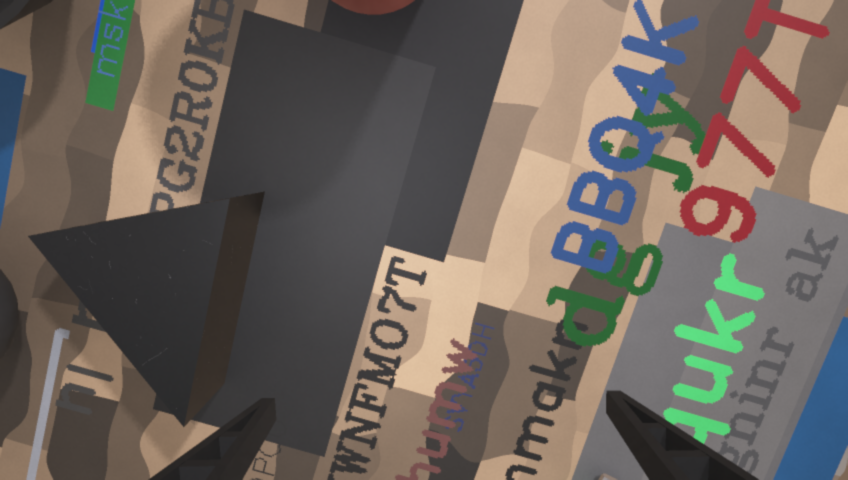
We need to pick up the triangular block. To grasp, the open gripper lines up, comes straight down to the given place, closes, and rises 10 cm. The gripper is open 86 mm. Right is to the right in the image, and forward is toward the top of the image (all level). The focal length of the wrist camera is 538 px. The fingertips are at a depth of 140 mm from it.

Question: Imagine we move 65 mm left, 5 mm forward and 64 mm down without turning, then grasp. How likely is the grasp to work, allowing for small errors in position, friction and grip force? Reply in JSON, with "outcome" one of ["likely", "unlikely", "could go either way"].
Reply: {"outcome": "unlikely"}

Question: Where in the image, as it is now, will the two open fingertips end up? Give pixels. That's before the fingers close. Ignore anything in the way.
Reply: [152, 316] and [378, 311]

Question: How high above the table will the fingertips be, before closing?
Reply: 25 mm

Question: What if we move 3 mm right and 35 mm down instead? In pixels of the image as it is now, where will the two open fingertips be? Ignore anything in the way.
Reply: [316, 359] and [581, 353]

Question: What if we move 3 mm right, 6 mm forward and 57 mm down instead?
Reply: [328, 321] and [565, 315]

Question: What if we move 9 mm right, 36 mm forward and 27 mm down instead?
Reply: [327, 255] and [614, 248]
